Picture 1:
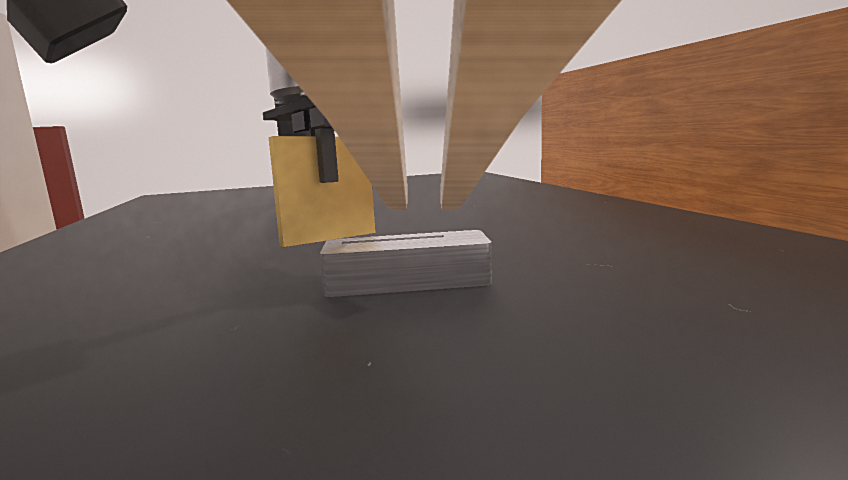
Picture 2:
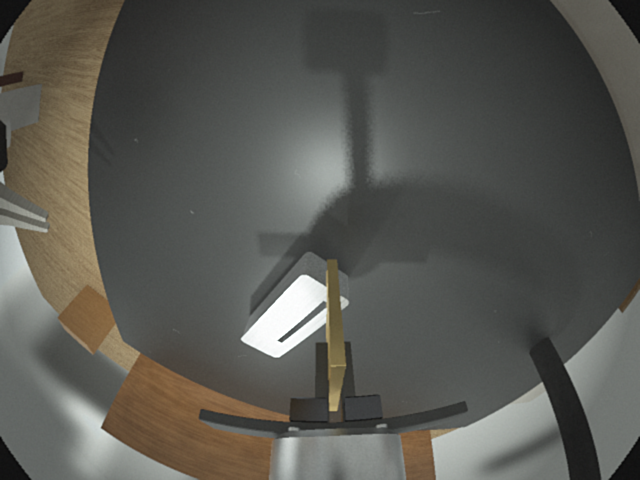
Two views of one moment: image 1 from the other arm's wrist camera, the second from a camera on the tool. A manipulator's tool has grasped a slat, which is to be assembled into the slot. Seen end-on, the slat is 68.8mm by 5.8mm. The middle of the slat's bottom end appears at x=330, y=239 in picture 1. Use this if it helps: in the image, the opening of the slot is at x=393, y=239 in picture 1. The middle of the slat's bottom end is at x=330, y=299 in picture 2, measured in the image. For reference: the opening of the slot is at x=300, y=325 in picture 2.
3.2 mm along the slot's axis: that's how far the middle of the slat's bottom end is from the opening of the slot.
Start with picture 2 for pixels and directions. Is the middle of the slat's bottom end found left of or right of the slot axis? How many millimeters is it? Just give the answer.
right, 19.7 mm
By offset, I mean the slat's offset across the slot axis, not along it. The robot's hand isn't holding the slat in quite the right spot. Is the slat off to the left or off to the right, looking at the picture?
It's off to the right.
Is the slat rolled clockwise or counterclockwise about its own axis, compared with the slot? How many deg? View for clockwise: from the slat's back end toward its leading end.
counterclockwise, 37 degrees
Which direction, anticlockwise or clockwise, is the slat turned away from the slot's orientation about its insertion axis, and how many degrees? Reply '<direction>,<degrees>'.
anticlockwise,37
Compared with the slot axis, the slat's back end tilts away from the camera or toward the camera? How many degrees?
away, 2 degrees
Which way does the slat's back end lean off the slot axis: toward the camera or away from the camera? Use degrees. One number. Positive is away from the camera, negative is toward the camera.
2
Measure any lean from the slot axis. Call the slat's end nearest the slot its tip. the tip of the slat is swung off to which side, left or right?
left
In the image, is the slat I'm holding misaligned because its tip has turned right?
No
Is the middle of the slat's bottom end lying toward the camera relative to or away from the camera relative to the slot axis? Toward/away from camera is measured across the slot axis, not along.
toward
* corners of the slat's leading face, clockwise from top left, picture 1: x=279, y=246, x=370, y=232, x=375, y=233, x=283, y=247
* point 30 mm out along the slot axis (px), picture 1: x=390, y=195
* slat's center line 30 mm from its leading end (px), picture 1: x=326, y=194
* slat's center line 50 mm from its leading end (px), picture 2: x=333, y=366
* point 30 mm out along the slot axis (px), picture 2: x=294, y=356
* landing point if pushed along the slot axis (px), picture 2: x=330, y=296
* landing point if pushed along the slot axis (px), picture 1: x=331, y=244
